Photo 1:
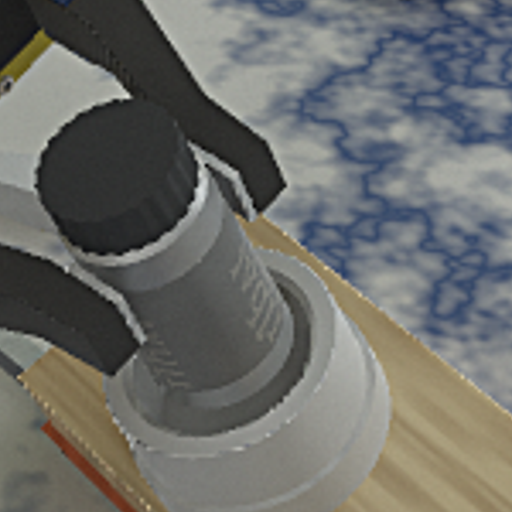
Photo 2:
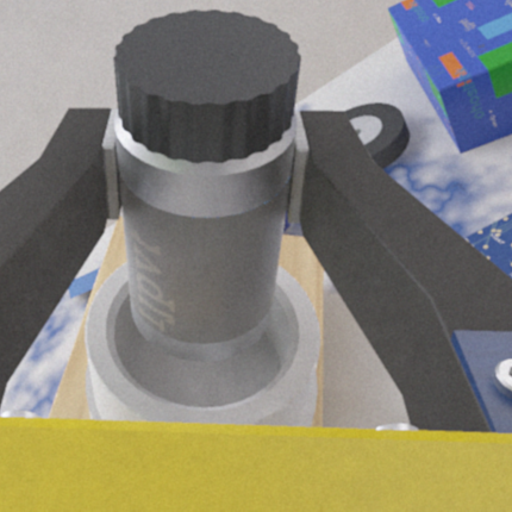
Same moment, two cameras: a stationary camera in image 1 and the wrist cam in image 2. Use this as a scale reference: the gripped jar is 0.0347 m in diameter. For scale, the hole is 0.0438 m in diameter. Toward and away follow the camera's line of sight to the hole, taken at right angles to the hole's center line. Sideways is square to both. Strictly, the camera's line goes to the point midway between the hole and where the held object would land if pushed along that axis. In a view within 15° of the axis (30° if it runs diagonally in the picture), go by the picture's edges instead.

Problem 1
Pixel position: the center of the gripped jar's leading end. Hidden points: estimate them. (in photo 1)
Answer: [224, 348]
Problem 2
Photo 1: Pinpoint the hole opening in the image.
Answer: [217, 348]
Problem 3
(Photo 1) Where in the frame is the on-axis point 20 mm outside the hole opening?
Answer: [186, 299]
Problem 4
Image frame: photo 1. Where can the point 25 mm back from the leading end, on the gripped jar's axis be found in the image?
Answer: [185, 286]
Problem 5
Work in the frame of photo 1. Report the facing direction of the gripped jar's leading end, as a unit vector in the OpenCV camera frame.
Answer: [0.40, 0.63, 0.66]
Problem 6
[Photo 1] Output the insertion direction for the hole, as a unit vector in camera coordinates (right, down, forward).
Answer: [0.40, 0.63, 0.67]
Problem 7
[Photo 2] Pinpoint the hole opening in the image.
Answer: [201, 323]
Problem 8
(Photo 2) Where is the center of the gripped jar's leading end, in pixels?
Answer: [201, 306]
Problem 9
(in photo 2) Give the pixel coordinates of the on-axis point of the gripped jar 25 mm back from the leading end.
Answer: [202, 236]
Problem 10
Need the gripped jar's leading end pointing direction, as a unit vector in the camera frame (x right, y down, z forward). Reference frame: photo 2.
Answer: [0.02, 0.75, 0.66]
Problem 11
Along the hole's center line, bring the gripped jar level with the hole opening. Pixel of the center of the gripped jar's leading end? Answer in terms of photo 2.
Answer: [201, 312]
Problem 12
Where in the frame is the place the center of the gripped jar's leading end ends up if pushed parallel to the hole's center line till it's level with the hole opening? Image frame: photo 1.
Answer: [228, 354]
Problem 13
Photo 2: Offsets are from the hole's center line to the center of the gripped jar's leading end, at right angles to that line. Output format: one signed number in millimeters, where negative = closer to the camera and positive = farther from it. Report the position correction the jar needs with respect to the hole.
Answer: -3.4
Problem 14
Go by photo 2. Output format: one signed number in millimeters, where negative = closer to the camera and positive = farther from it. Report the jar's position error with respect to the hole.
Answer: 3.4
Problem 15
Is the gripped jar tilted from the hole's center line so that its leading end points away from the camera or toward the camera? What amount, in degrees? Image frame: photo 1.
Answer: 0°
